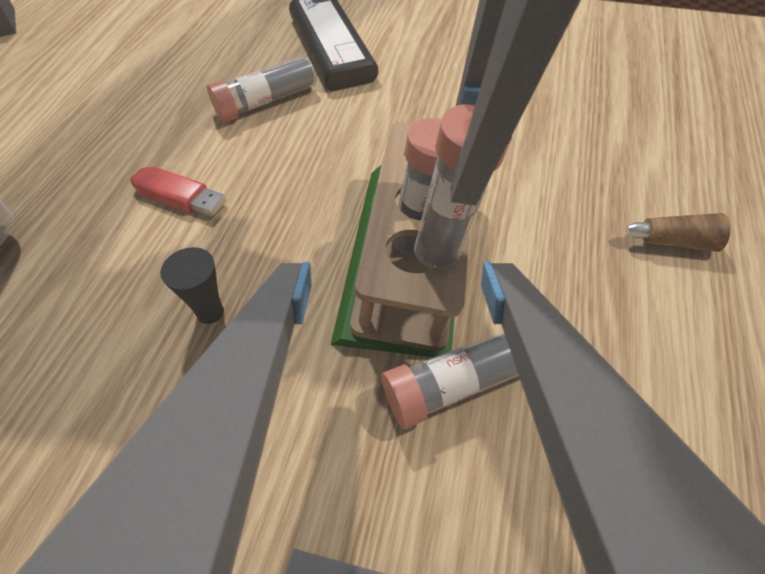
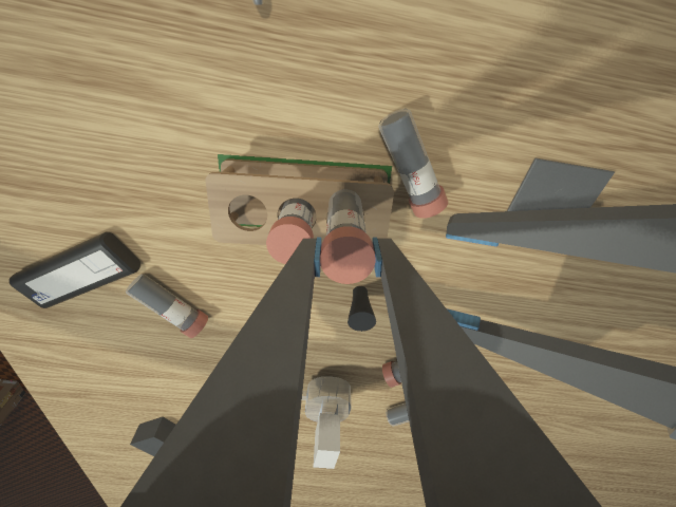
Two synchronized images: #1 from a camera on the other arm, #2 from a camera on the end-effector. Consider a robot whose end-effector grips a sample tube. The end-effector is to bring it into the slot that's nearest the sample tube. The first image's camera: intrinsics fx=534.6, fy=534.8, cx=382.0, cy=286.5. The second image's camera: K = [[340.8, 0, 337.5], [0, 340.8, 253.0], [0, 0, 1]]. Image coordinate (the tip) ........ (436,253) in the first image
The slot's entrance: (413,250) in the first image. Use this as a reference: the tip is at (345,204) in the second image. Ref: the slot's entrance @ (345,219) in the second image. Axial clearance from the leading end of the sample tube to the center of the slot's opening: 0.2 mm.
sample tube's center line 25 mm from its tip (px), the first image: (451,207)
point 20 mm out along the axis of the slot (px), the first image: (422,214)
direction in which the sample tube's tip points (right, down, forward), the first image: [-0.12, 0.57, 0.82]
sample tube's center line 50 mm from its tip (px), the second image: (347,250)
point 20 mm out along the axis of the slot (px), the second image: (346,236)
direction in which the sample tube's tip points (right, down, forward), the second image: [0.00, -0.49, 0.87]
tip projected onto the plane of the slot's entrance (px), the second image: (345,204)
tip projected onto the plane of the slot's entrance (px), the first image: (436,253)
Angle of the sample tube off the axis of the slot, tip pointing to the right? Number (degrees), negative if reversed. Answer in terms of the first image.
0.0
